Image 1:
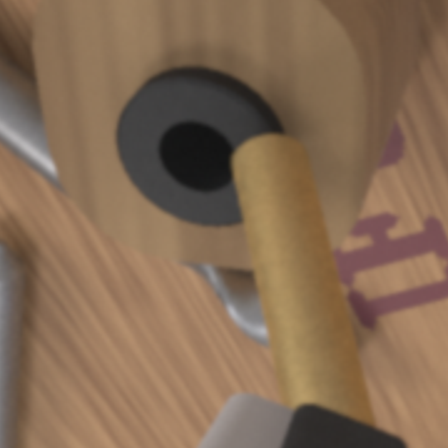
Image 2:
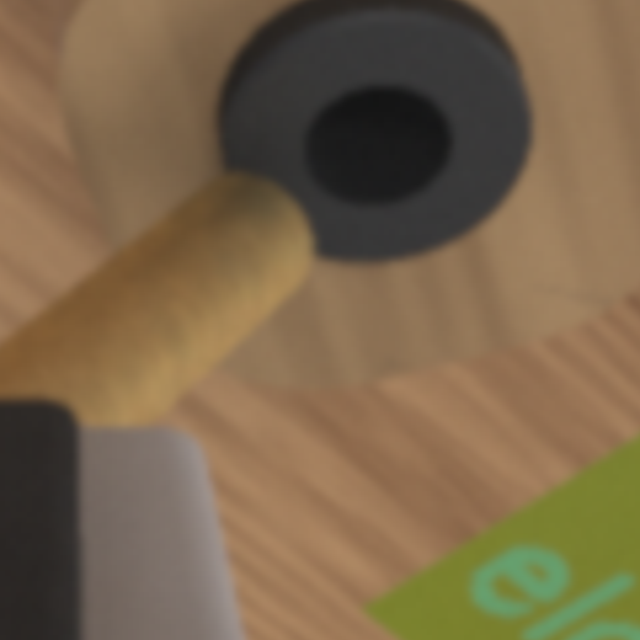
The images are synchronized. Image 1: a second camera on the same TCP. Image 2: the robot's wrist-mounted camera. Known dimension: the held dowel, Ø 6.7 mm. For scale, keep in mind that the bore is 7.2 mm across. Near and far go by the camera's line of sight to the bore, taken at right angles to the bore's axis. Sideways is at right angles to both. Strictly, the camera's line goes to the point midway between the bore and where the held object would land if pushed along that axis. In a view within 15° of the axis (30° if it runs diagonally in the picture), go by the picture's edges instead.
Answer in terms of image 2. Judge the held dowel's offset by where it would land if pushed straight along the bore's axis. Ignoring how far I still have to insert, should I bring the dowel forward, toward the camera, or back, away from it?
I should bring it forward.
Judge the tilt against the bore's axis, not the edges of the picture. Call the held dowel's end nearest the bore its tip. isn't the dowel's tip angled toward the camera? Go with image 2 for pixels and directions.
no
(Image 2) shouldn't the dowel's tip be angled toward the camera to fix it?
yes
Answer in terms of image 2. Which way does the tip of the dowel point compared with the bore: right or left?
Right
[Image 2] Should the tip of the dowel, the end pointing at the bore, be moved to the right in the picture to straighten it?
No
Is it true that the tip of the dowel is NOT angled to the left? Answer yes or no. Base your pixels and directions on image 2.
yes
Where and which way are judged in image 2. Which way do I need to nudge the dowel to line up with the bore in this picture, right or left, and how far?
Right, 7 mm
